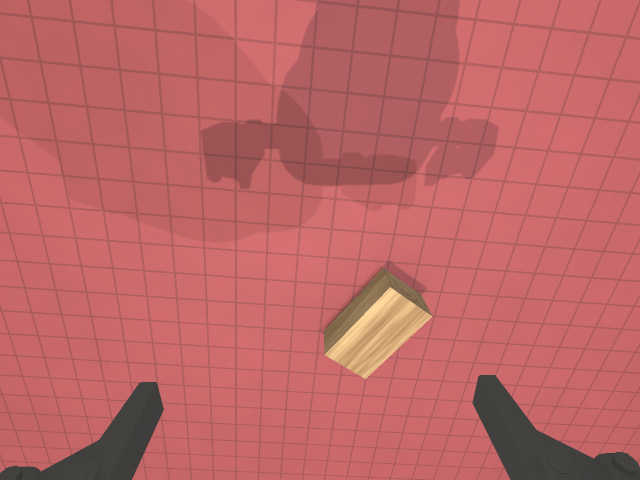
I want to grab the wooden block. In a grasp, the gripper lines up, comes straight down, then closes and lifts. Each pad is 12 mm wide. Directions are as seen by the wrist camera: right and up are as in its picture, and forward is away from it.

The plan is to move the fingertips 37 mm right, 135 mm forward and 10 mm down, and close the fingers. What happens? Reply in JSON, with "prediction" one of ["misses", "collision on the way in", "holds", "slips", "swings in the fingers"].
{"prediction": "holds"}
